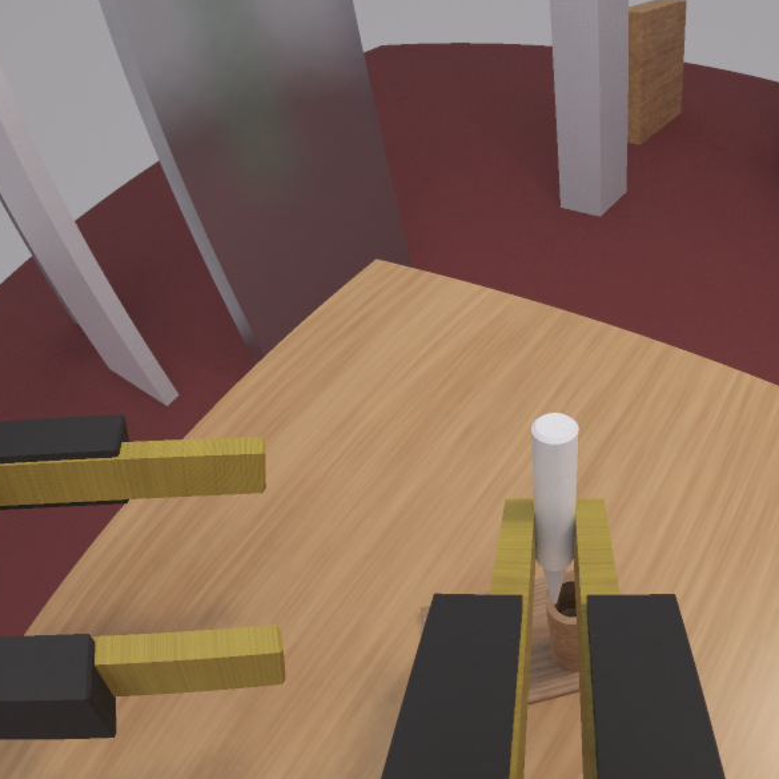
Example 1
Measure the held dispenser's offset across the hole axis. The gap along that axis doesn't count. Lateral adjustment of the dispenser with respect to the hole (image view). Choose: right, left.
Right
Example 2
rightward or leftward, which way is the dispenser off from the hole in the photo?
leftward
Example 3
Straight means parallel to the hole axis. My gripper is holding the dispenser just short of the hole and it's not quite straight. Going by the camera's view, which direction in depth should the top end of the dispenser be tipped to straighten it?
Toward the camera
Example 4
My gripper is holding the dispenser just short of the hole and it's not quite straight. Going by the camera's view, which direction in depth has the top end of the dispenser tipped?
Away from the camera
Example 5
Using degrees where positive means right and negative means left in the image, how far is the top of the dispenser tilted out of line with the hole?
3°
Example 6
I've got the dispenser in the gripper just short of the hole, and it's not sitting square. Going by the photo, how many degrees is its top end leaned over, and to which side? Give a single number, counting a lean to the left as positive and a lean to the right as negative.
-3°
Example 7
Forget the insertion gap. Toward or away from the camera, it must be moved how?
Away from the camera
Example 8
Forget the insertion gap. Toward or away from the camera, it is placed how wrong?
Too much toward the camera
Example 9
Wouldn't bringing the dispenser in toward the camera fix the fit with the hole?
No
